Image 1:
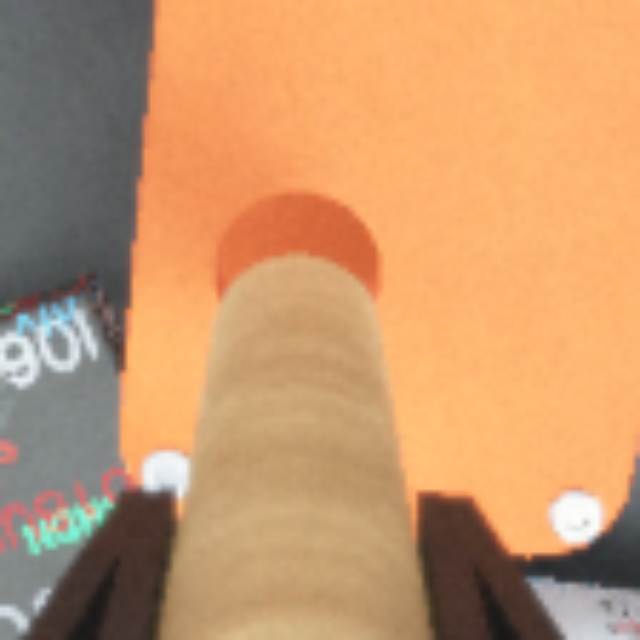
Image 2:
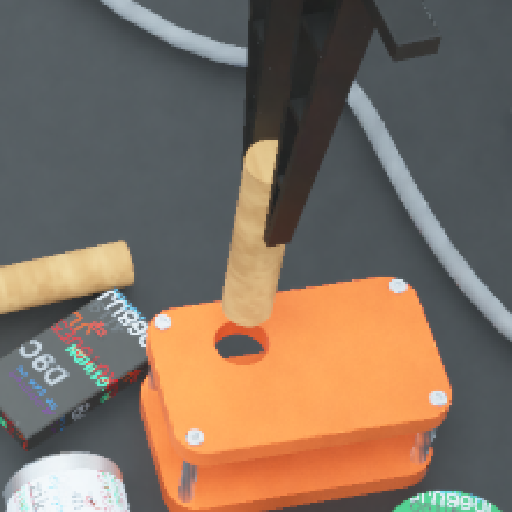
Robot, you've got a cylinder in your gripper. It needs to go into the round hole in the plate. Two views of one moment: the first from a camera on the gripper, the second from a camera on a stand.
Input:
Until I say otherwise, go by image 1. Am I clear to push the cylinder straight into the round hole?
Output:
Yes. It's lined up and straight, so push it straight in.
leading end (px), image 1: (296, 337)
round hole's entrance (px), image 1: (297, 273)
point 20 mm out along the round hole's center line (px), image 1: (296, 335)
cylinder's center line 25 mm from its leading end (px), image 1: (296, 444)
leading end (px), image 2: (247, 305)
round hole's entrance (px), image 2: (241, 342)
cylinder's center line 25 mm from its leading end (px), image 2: (256, 254)
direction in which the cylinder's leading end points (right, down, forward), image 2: [-0.01, 0.54, 0.84]
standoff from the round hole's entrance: 19.3 mm
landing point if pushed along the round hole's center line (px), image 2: (240, 342)
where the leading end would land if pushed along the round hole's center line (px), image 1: (297, 277)

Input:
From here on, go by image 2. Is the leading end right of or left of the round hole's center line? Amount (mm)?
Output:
0.4 mm left
